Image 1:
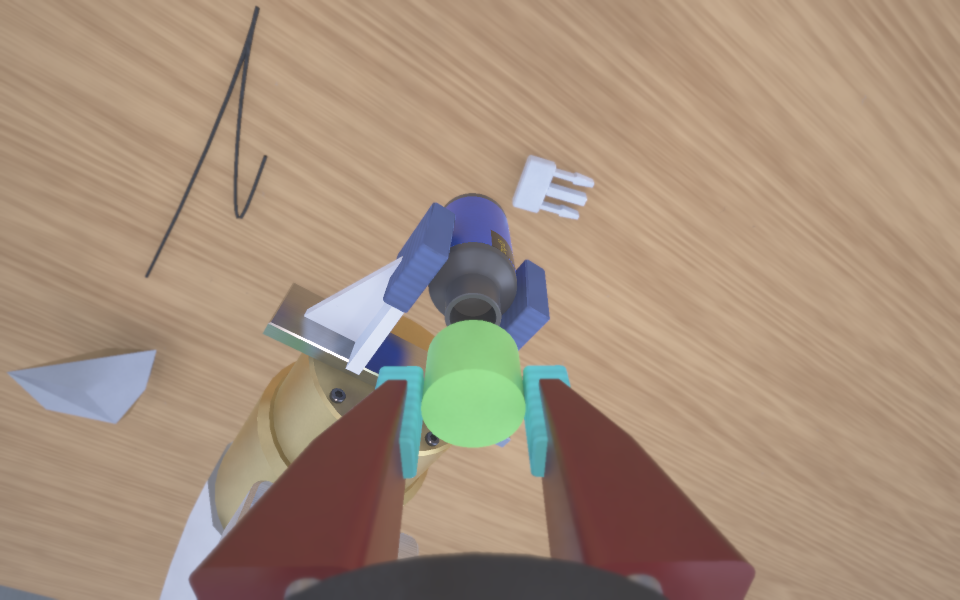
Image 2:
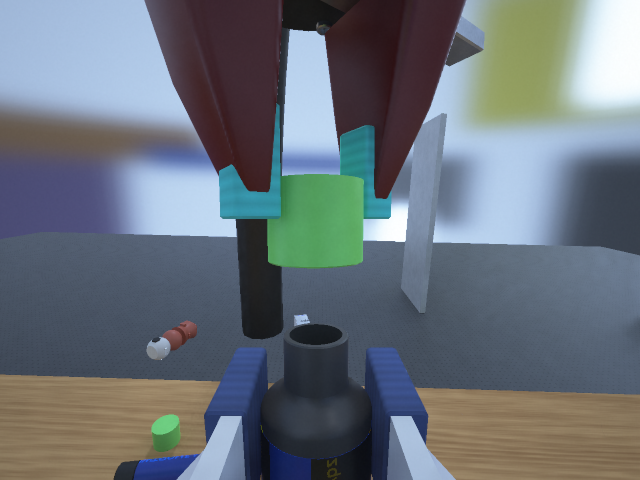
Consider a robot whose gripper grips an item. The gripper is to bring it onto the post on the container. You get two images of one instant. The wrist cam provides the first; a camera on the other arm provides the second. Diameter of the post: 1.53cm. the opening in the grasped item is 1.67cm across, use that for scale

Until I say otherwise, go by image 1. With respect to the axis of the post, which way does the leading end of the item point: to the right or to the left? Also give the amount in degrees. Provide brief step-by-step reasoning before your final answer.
Leading end at (473, 357)
10 mm back along its center line: (473, 385)
If it were straight, that would be at (473, 385)
The difference has a component of 0.0 px to the right
At about 4.52 px/mm, that's 0.0 / 4.52 = 0.0 mm
Its tail end leans asin(0.0 / 10) = 0° that way
Answer: 0 deg

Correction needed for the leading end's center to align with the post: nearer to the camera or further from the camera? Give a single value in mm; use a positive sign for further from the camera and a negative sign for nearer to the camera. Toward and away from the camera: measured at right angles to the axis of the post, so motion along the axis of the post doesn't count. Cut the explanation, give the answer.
0.0
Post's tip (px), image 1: (472, 318)
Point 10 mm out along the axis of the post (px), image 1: (473, 339)
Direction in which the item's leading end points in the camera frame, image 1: [-0.01, -0.51, 0.86]
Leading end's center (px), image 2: (315, 260)
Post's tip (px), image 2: (315, 333)
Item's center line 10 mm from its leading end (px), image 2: (315, 217)
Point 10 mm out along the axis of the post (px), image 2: (315, 292)
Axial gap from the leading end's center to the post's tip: 17.4 mm
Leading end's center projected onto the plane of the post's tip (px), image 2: (315, 333)
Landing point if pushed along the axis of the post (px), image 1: (472, 318)
